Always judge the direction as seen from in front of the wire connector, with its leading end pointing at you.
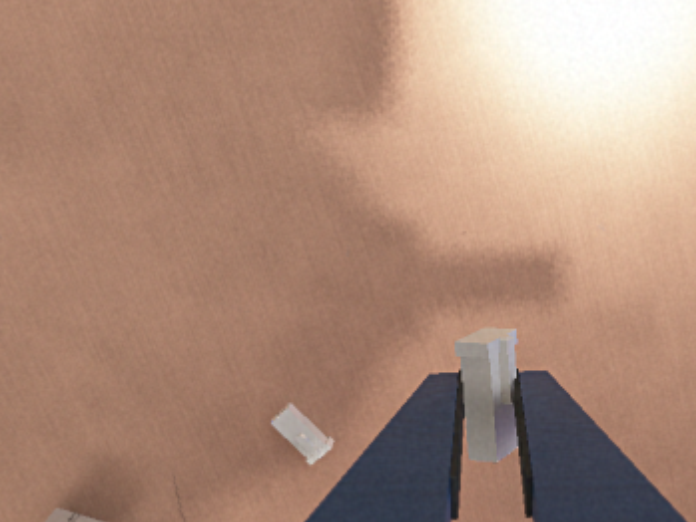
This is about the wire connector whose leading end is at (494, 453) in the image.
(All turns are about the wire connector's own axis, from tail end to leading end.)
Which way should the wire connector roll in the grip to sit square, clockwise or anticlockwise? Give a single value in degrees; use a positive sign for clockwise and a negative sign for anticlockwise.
28
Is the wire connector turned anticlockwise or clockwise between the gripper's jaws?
anticlockwise
